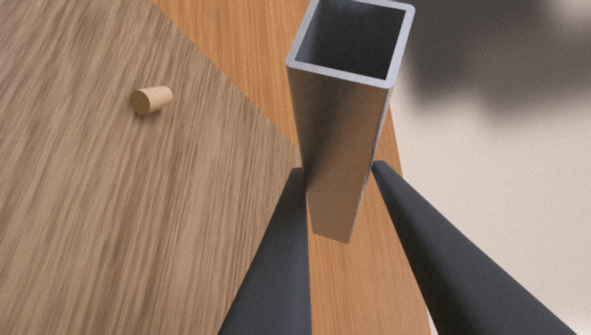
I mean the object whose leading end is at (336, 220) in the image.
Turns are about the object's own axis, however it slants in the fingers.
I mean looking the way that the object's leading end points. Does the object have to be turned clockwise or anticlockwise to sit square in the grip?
anticlockwise
